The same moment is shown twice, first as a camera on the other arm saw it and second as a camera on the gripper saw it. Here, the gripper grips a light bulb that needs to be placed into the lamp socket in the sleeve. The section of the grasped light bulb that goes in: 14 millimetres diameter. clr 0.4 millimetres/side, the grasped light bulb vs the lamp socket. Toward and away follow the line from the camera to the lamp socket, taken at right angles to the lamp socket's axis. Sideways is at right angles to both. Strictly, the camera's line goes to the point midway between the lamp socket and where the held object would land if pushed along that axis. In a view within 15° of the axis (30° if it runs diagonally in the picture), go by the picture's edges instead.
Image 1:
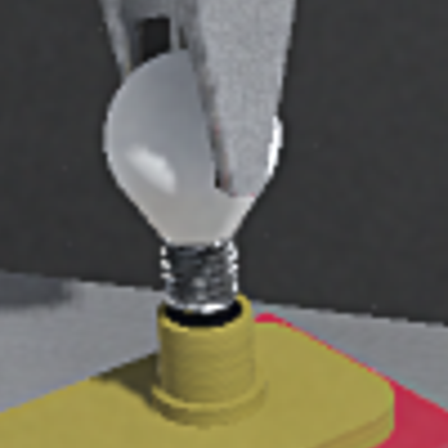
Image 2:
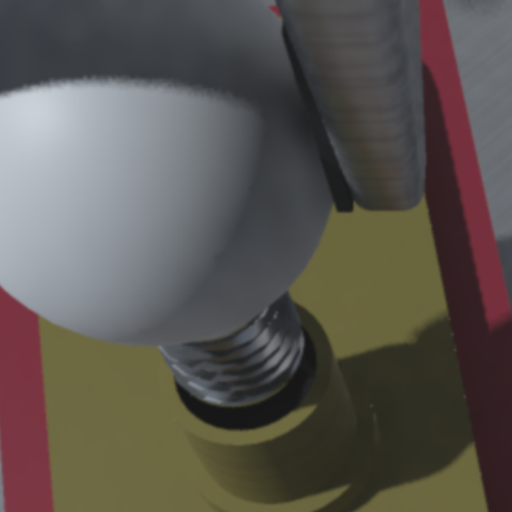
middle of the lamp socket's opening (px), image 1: [203, 310]
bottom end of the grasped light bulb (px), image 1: [201, 296]
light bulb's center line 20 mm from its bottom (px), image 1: [195, 198]
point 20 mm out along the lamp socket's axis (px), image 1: [198, 213]
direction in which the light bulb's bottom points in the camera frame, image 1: [0.07, 0.91, 0.41]
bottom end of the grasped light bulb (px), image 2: [238, 350]
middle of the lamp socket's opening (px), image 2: [245, 366]
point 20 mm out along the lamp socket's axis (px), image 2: [192, 259]
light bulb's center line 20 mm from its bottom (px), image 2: [183, 237]
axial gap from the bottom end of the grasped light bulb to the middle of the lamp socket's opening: 3 mm
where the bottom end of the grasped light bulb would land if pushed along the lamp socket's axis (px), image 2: [245, 364]
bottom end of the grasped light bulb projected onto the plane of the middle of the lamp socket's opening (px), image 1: [202, 310]
